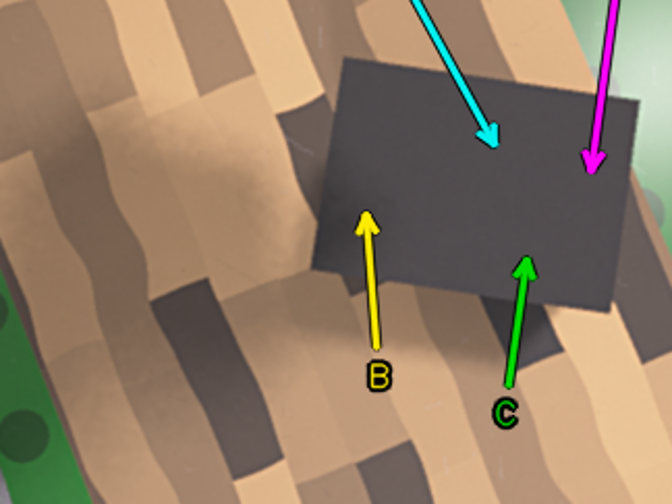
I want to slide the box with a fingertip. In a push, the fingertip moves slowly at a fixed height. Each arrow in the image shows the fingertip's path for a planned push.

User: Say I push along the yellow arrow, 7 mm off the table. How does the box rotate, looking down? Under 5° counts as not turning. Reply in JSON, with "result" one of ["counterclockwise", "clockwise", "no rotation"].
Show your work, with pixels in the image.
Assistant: The push goes from (376, 346) to (366, 215).
In the image, it goes mostly up.
The center of mass is at (476, 198). Projected to the push's height, it's at (476, 205).
The push's line passes left of the center of mass.
Pushing up, left of the center of mass, turns it clockwise.
Answer: {"result": "clockwise"}
